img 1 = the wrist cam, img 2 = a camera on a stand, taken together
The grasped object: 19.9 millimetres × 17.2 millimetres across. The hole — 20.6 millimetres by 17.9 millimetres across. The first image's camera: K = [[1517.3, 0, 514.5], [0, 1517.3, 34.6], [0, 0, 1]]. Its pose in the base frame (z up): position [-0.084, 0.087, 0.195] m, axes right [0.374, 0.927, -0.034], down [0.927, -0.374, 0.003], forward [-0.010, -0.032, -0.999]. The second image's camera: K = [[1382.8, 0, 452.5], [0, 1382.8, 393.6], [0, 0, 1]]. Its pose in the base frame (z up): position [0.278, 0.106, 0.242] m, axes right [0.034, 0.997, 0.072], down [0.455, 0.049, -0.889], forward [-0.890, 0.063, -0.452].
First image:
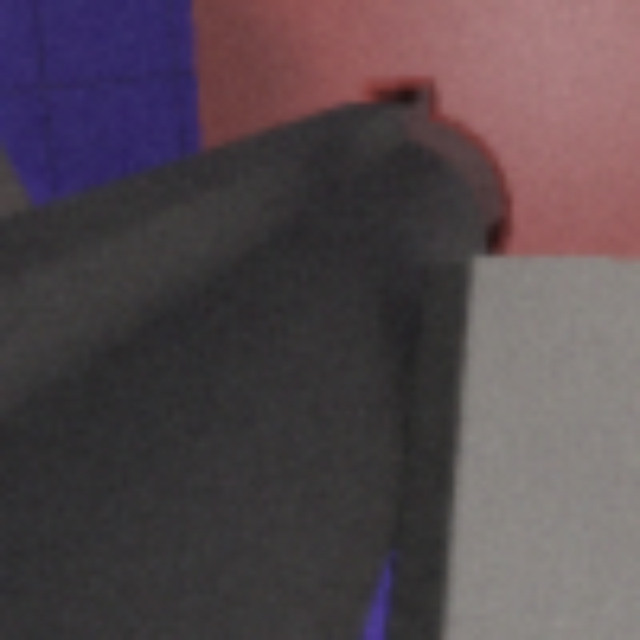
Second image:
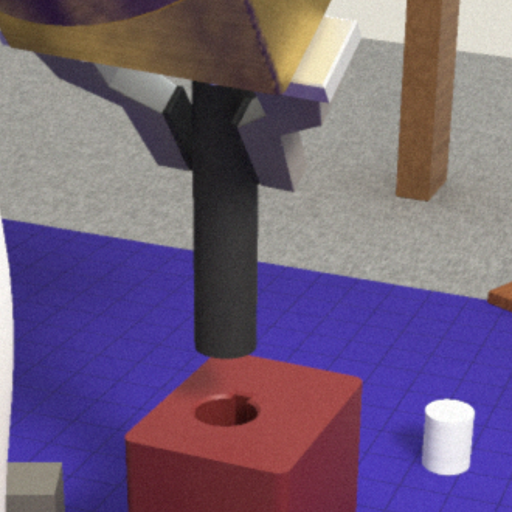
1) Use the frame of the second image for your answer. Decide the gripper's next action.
Twist the grasped object 4° counterclockwise, as seen from its tail end. Then push it straight in.
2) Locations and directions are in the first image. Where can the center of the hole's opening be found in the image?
(406, 213)
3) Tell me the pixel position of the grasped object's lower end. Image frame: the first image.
(378, 243)
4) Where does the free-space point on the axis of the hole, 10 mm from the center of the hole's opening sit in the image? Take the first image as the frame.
(394, 227)
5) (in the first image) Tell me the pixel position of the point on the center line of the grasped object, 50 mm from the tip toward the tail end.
(249, 393)
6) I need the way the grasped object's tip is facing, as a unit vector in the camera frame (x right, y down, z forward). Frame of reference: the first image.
[0.03, 0.00, 1.00]
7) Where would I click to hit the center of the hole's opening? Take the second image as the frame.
(226, 410)
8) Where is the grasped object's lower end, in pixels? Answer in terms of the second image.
(225, 345)
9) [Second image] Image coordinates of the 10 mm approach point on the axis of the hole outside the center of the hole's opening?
(225, 378)
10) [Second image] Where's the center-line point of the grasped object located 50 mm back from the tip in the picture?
(225, 173)
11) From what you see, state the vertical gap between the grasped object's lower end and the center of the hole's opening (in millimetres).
20.3 mm
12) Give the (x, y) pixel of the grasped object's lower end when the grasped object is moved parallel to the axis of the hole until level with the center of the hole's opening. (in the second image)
(225, 409)
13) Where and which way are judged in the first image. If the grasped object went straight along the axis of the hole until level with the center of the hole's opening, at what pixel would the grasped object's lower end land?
(405, 213)
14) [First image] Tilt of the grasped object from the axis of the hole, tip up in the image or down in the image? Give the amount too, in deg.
0°
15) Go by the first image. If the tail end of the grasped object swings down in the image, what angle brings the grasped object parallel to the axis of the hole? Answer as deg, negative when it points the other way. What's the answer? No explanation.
0
